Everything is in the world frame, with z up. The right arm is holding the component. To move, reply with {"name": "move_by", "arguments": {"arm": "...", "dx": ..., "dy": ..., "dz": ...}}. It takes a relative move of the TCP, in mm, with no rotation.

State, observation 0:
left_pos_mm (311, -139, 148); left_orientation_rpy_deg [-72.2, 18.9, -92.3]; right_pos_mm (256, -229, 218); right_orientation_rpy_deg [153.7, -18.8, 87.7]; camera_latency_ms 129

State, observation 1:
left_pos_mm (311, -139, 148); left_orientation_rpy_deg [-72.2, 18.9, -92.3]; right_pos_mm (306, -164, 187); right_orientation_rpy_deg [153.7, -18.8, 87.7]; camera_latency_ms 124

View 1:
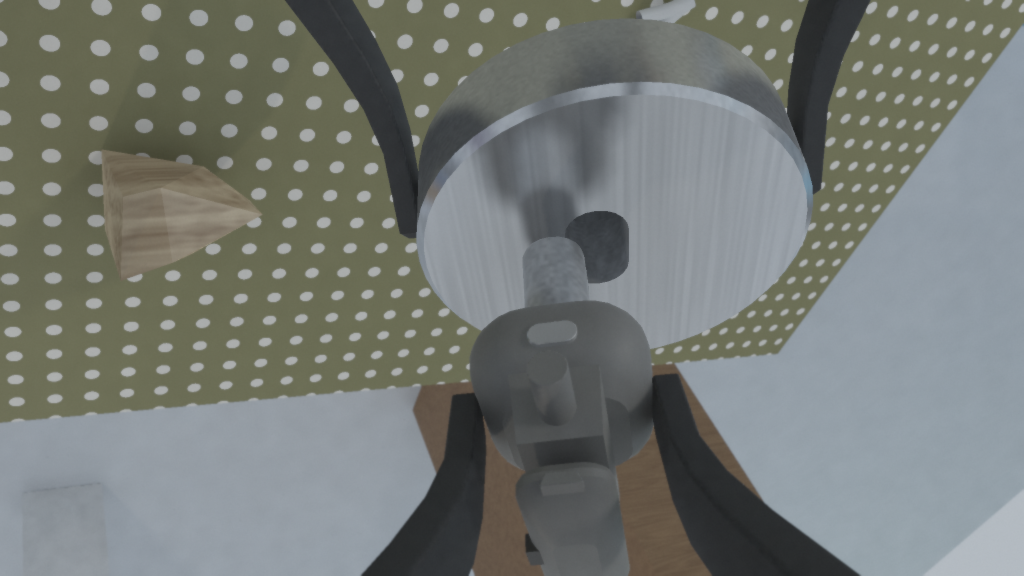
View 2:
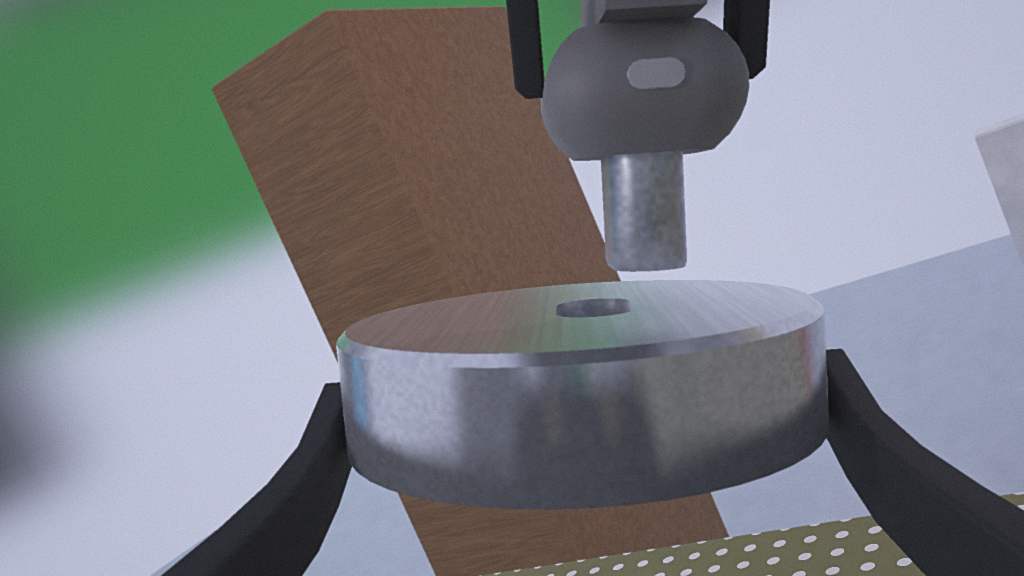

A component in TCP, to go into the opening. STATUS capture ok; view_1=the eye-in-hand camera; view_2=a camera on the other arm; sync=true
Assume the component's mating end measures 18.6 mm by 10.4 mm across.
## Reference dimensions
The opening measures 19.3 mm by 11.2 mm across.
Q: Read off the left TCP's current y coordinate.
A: -139
